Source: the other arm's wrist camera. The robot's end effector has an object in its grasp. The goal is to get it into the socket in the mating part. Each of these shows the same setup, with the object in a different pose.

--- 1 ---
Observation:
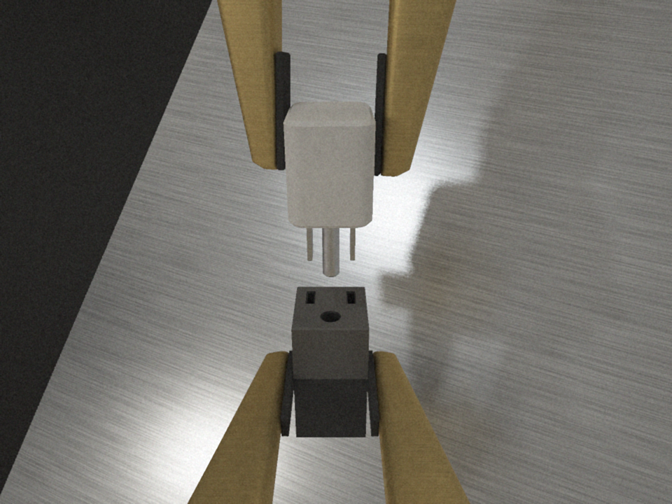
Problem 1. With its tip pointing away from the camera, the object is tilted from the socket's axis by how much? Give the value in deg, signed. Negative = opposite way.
0

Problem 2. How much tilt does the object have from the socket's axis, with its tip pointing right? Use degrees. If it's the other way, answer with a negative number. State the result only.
0

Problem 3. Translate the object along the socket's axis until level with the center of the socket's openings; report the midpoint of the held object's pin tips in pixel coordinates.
[331, 306]

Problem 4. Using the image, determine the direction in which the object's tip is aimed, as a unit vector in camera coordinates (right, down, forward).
[0.00, 0.90, 0.44]

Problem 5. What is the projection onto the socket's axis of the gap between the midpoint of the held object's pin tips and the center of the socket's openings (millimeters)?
14.4 mm

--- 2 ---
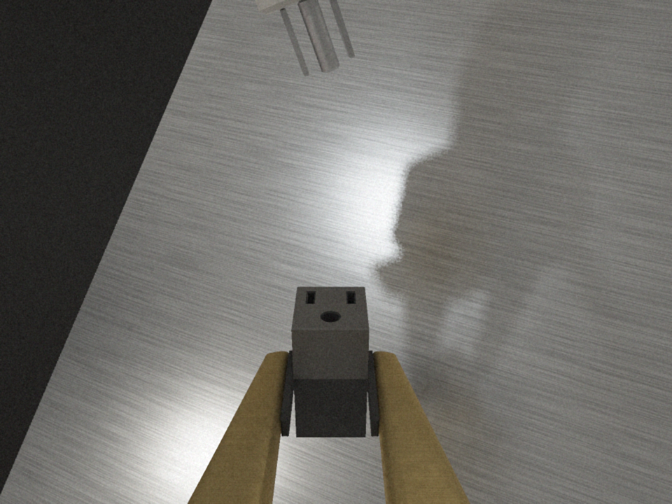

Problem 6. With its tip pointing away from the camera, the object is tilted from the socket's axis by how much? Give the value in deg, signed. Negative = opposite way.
0

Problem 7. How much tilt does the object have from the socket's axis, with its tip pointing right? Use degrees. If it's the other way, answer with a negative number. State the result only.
20

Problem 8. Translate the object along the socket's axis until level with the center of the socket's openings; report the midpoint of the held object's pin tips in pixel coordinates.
[331, 298]

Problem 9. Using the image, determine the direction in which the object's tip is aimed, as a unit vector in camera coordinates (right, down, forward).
[0.34, 0.84, 0.41]

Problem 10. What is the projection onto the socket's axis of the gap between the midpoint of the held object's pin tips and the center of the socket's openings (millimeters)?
68.7 mm

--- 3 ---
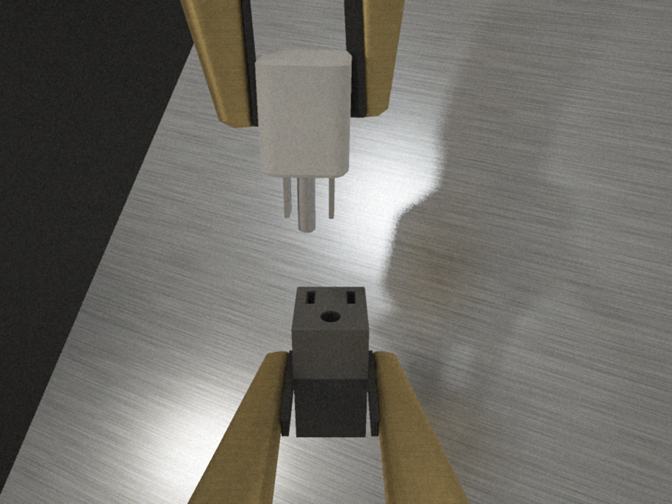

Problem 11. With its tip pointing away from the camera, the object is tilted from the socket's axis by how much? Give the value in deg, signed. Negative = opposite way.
0

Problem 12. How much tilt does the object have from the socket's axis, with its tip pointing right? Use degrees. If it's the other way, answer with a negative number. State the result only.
-1

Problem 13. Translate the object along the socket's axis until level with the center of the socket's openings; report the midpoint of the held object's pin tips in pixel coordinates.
[310, 306]

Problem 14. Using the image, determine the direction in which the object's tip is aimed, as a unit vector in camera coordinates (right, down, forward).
[-0.01, 0.90, 0.44]

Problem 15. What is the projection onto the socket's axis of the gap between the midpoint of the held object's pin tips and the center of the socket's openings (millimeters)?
27.9 mm

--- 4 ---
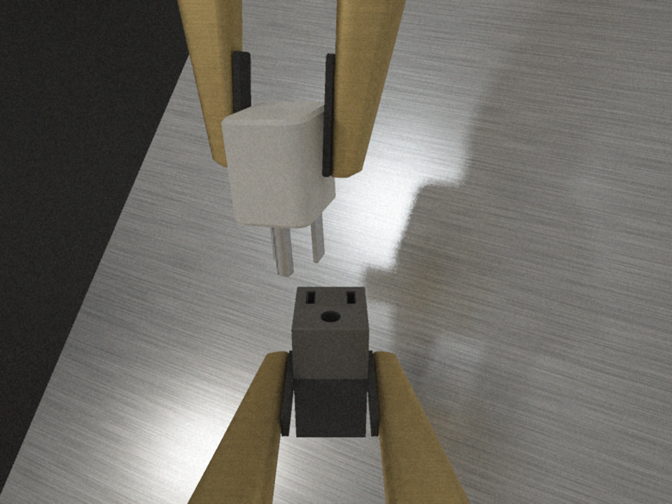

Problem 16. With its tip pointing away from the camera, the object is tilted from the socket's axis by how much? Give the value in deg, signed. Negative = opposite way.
-1

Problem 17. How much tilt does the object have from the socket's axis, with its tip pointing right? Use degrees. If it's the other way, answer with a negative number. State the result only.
3

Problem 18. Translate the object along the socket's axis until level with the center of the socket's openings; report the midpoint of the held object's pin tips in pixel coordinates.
[294, 306]

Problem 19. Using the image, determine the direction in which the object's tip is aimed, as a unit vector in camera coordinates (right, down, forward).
[0.05, 0.91, 0.42]

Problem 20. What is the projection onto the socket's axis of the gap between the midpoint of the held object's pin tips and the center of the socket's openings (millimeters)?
14.5 mm

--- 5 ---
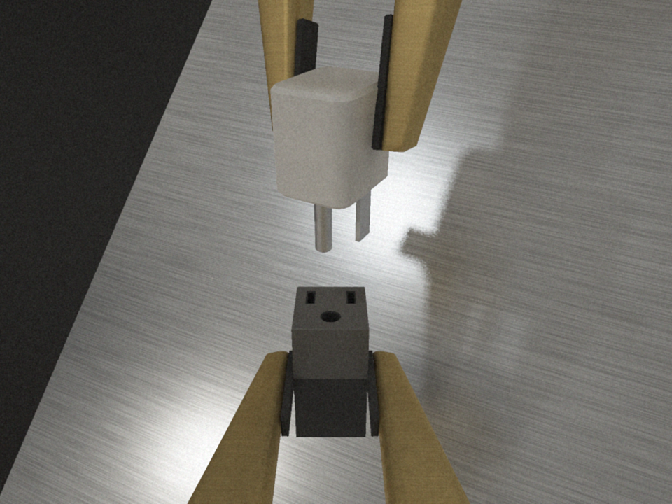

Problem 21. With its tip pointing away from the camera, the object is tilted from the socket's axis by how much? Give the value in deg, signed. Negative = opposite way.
5

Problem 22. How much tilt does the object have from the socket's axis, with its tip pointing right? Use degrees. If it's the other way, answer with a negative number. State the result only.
0

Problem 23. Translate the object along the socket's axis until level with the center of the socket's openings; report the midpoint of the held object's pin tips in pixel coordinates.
[334, 308]

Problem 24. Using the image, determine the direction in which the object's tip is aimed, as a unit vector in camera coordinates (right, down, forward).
[0.00, 0.86, 0.52]

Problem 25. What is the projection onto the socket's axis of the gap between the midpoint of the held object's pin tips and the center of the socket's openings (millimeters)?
22.8 mm

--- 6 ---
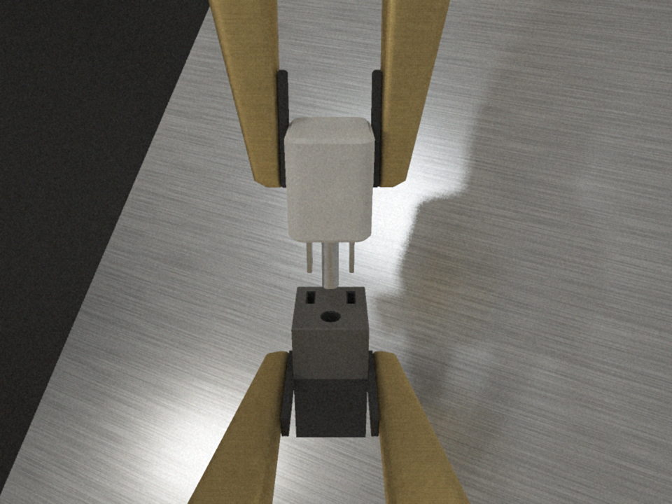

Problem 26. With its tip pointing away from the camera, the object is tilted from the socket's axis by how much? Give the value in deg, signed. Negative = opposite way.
0

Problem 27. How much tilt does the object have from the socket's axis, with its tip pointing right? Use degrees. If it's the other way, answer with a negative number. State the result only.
0

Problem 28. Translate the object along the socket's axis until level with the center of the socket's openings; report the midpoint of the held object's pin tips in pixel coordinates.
[330, 306]

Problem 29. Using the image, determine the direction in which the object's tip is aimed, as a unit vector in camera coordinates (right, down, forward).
[0.00, 0.90, 0.44]

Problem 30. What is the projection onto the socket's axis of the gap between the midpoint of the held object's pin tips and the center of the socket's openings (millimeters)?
10.2 mm

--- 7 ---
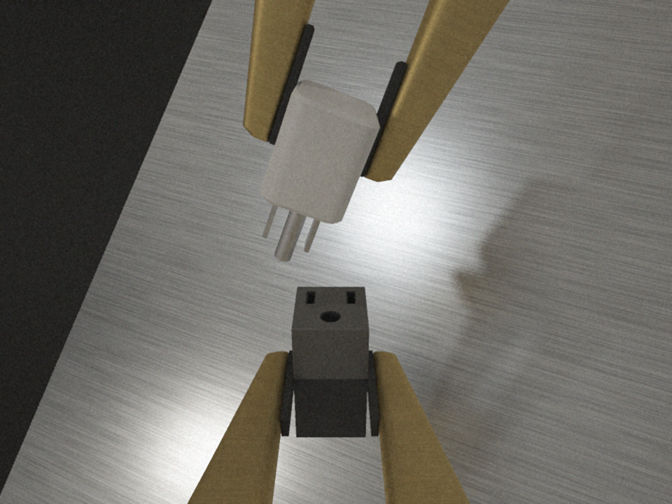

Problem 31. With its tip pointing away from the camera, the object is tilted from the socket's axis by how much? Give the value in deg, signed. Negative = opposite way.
2

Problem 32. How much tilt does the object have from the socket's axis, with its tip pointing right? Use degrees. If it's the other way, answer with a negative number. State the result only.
-20

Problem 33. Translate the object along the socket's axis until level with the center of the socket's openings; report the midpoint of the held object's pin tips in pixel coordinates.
[287, 309]

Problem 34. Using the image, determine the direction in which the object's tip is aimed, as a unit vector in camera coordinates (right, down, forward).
[-0.35, 0.84, 0.42]

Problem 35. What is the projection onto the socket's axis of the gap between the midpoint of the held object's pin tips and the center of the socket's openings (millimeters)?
20.2 mm
